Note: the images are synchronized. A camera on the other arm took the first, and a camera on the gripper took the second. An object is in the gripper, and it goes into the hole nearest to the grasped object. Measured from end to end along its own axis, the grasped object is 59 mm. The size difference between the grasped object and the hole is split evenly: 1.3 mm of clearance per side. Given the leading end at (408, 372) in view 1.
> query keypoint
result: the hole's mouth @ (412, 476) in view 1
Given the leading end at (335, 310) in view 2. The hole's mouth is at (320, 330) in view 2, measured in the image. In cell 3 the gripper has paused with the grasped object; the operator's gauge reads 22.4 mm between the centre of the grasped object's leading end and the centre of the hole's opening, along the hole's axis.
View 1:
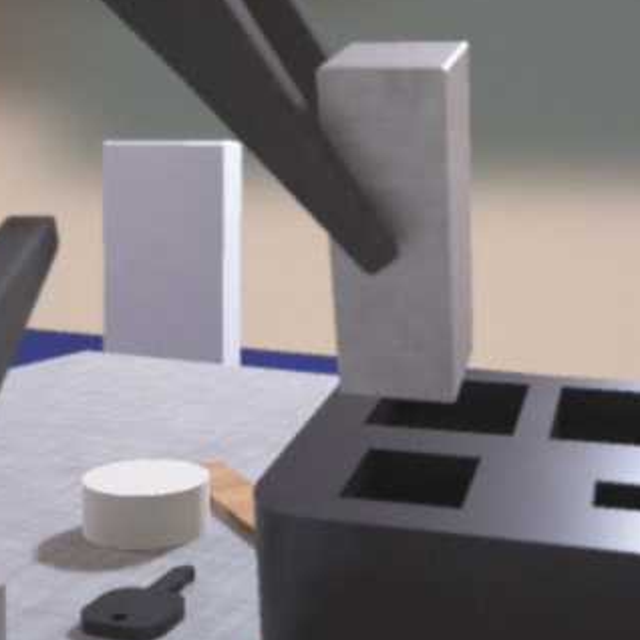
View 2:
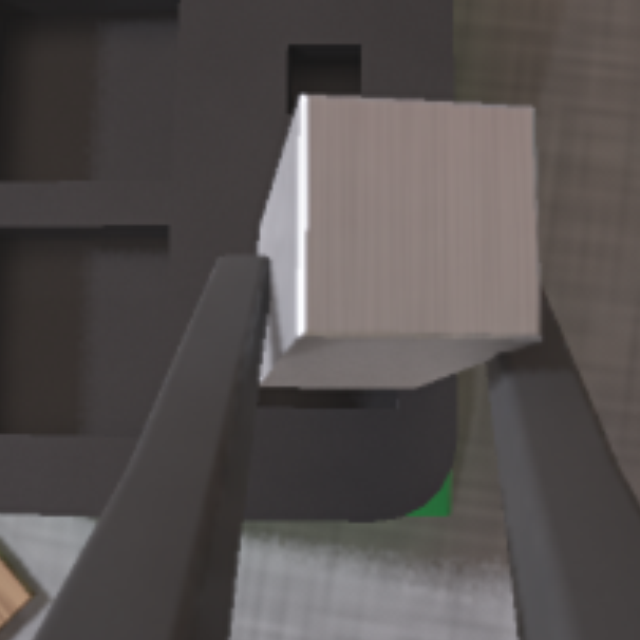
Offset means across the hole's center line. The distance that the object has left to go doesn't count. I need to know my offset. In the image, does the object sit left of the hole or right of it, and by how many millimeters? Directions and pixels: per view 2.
Right of it, 3.0 mm
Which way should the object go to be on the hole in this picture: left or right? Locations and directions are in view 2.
left
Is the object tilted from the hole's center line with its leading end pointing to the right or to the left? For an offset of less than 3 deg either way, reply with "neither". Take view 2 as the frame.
Left
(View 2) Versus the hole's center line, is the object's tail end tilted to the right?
Yes
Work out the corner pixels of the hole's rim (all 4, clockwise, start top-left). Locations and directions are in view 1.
(369, 447), (482, 457), (461, 509), (337, 497)
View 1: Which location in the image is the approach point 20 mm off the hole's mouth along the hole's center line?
(410, 378)
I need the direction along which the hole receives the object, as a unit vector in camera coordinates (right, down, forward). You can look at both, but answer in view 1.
[0.02, 0.97, 0.24]
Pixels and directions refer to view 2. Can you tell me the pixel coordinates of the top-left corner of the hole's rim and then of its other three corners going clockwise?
(245, 254), (398, 255), (398, 408), (243, 407)
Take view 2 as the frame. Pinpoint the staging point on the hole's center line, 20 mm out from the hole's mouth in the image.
(314, 314)
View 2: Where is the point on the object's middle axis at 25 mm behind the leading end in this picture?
(363, 280)
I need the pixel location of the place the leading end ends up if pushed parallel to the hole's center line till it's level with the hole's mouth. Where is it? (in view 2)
(340, 329)
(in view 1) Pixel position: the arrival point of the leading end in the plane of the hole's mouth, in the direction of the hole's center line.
(410, 483)
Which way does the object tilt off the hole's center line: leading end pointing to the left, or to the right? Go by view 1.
Right
